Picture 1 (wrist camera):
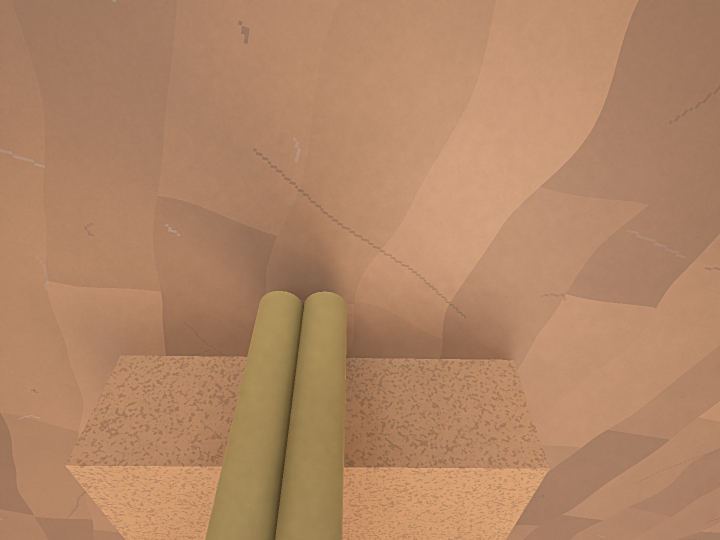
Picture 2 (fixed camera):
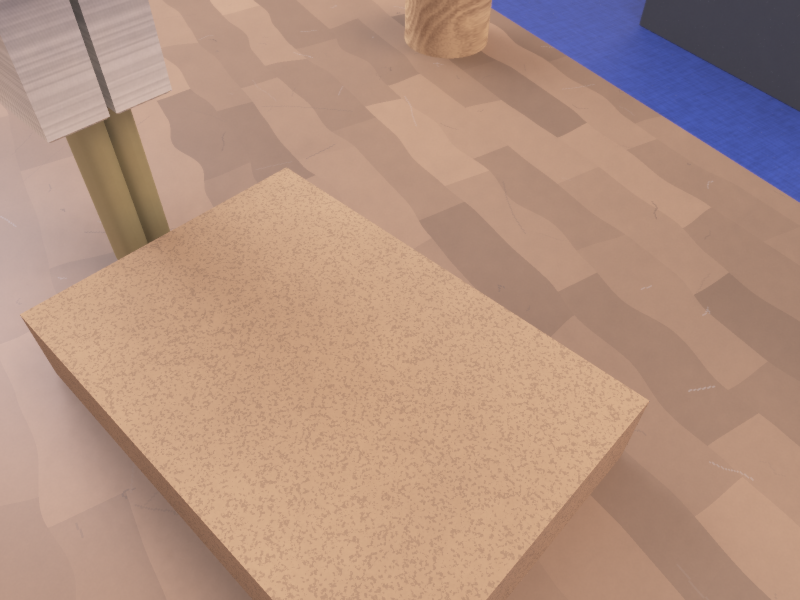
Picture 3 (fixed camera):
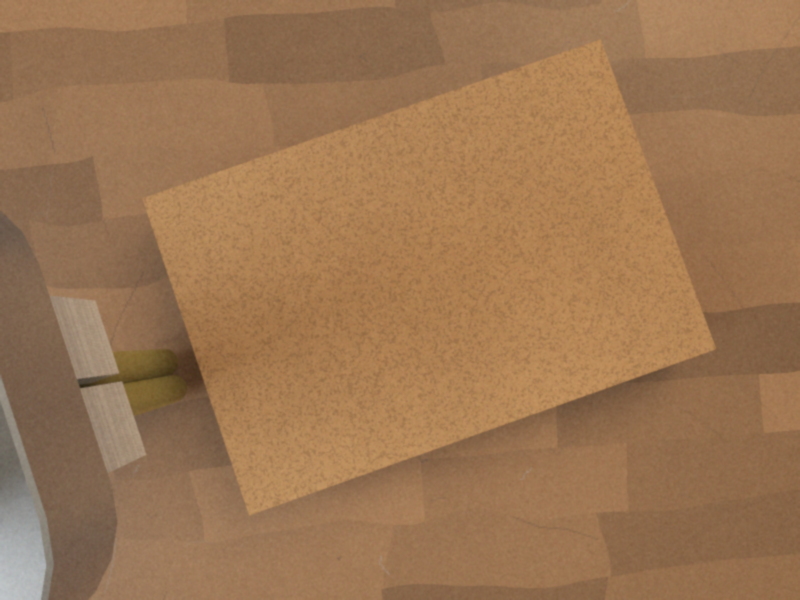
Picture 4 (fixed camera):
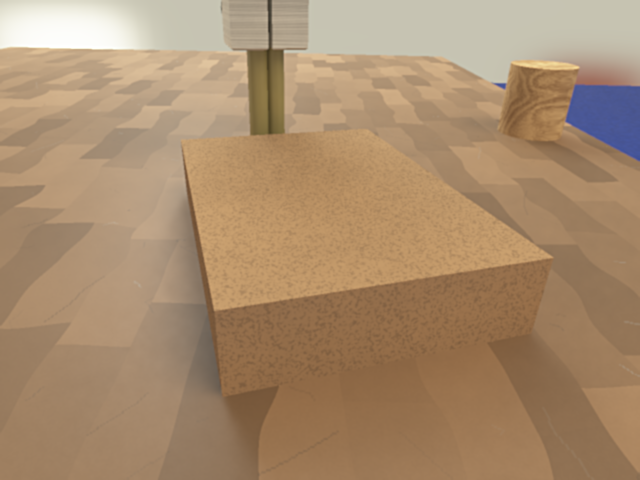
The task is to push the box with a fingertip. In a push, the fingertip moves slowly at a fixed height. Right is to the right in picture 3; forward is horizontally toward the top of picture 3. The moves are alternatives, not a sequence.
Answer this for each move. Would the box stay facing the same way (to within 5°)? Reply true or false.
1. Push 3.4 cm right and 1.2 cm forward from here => true
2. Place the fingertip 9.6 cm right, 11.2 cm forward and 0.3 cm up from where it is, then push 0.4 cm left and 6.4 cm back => true
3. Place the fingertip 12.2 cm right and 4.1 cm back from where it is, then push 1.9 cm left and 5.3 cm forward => true
